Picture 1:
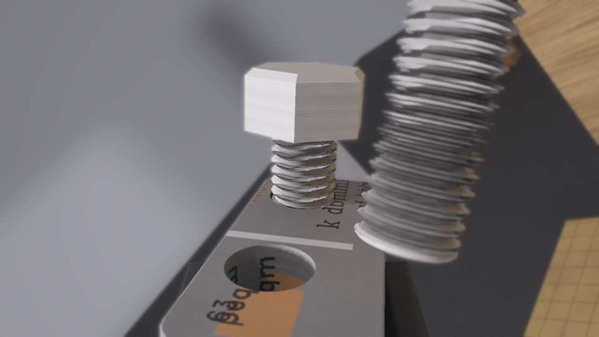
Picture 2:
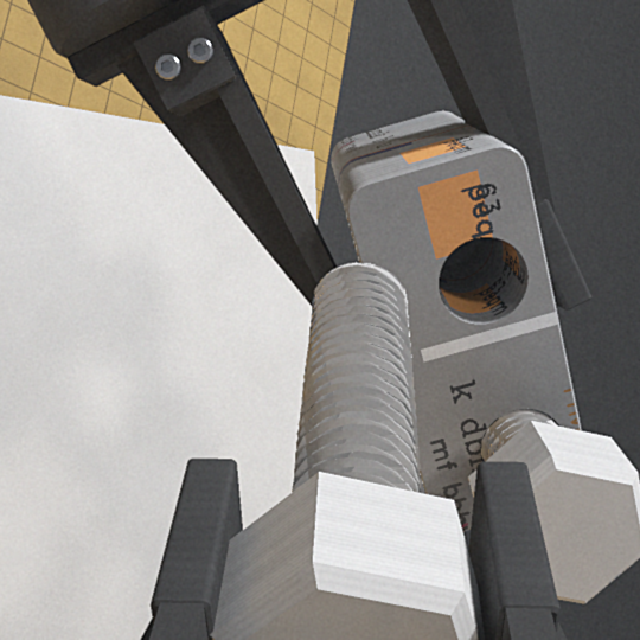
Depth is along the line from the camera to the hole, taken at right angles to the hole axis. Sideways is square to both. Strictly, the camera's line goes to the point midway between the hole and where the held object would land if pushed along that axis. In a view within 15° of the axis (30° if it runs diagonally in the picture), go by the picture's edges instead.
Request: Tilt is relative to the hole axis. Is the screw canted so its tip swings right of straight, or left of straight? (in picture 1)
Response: Left
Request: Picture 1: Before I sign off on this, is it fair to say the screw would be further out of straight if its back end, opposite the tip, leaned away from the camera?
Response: Yes
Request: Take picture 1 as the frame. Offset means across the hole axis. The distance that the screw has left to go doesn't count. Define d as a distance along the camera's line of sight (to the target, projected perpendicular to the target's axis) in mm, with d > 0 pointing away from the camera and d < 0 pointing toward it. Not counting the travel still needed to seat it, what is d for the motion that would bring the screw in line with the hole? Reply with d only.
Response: 9
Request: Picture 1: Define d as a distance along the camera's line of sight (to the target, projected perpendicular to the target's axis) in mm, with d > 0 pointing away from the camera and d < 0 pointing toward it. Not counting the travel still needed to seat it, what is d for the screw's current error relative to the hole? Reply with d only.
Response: -9
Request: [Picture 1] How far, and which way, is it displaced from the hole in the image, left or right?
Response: 27 mm right
